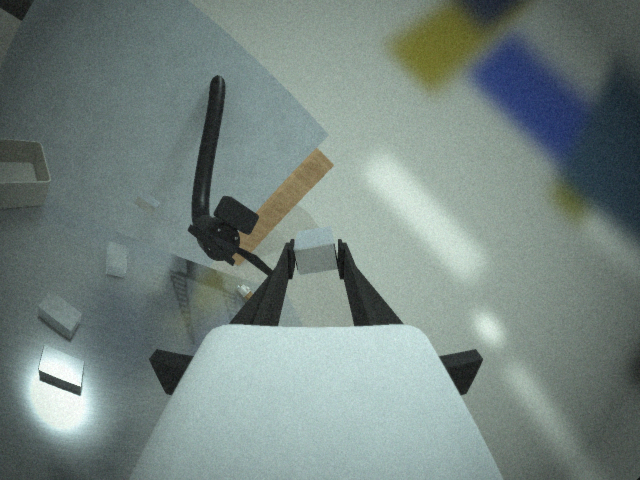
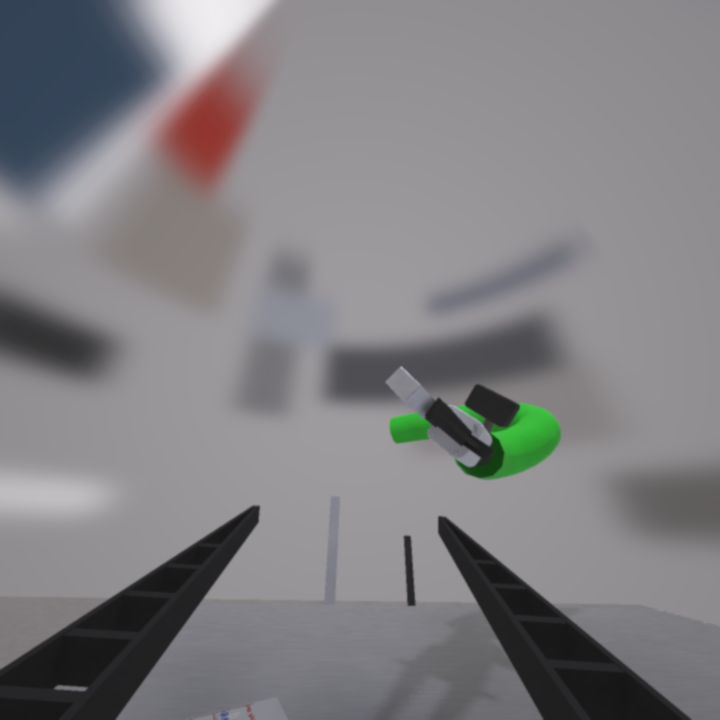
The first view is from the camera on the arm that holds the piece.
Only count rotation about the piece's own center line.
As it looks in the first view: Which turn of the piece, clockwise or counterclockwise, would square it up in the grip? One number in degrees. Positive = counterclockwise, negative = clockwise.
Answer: -10
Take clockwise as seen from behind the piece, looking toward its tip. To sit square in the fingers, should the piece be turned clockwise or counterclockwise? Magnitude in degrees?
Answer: 10° clockwise
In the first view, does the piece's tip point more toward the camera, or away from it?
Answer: away
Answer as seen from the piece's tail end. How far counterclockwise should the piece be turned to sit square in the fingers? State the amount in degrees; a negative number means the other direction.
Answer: -10
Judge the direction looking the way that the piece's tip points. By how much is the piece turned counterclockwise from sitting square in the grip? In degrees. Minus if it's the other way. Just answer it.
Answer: +10
